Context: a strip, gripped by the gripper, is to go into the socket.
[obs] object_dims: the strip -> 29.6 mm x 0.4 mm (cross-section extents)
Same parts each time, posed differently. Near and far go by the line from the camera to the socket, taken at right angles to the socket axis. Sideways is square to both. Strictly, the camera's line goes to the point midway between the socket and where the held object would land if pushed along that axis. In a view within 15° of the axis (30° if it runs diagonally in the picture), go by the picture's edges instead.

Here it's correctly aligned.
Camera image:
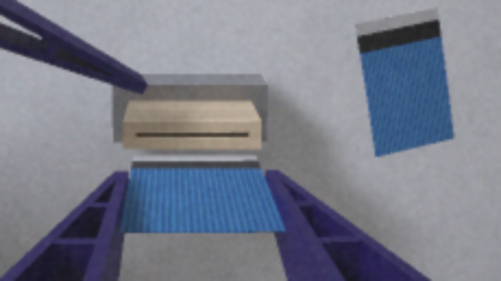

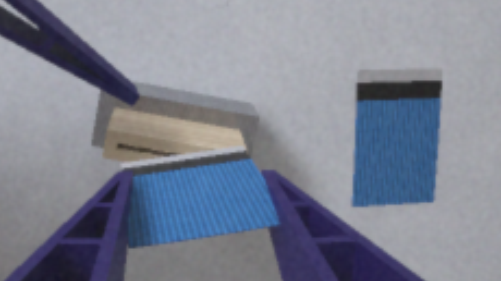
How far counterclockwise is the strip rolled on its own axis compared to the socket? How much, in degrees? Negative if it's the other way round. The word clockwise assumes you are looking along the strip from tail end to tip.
+17.5
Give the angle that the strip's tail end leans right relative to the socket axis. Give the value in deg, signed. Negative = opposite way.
+5.5
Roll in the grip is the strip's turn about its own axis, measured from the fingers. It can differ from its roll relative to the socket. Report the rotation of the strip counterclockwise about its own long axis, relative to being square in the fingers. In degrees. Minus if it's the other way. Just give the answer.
+6.8
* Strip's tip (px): (182, 155)
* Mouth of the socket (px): (175, 156)
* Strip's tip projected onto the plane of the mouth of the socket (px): (181, 142)
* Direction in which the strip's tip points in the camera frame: [-0.10, -0.21, 0.97]
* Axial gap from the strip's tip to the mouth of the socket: 1.1 cm

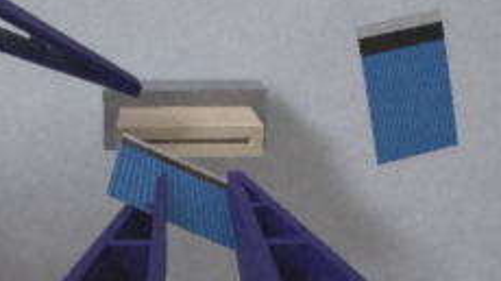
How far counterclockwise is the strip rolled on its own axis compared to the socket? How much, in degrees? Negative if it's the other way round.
-25.5
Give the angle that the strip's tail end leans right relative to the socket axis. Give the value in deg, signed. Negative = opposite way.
-1.5
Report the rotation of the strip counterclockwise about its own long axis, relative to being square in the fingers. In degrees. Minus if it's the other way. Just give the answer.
-25.4
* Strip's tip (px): (179, 158)
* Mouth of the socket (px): (190, 141)
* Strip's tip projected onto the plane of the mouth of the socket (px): (178, 150)
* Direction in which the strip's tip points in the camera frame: [0.00, -0.16, 0.99]
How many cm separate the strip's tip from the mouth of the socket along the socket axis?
Can't tell exactly when looking along the axis: probably 0.3 to 2.1 cm. A side view would help.

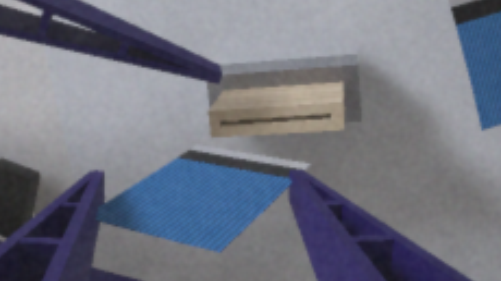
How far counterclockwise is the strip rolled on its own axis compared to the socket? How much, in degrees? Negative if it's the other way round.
-7.1
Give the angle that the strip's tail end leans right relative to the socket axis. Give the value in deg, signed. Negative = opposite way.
-14.8
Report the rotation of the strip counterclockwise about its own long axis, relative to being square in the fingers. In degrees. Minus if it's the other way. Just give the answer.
+1.2
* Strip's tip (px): (252, 154)
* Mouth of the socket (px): (275, 120)
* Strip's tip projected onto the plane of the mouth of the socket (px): (264, 124)
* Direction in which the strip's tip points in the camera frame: [0.50, -0.23, 0.83]
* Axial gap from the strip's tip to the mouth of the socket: 2.6 cm

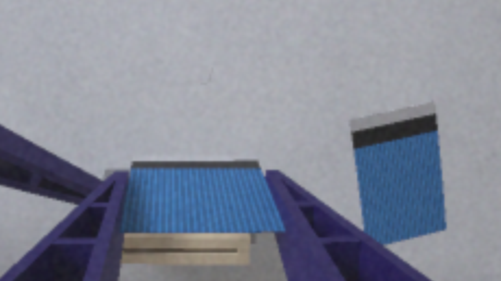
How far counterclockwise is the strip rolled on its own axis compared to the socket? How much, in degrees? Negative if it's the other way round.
+0.6
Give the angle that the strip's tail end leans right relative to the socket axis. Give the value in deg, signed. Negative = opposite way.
+0.1
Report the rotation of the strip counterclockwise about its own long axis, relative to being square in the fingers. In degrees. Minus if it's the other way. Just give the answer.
0.0
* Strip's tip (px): (194, 156)
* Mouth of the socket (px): (180, 251)
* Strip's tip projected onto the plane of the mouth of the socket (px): (193, 146)
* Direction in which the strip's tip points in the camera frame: [0.00, -0.19, 0.98]
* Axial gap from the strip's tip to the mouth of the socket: 0.9 cm

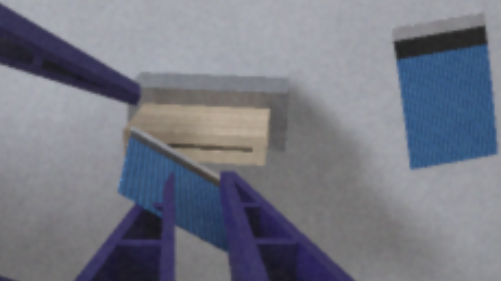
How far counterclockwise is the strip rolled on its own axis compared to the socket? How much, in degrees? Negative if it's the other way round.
-30.9
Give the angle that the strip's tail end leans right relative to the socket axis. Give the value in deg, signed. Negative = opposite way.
+8.0
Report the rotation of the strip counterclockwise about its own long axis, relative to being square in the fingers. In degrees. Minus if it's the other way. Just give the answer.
-30.9
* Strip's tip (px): (185, 156)
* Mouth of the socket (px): (193, 147)
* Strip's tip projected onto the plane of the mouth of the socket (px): (193, 139)
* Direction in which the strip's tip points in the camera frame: [0.00, -0.18, 0.98]
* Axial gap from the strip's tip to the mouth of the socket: 1.3 cm
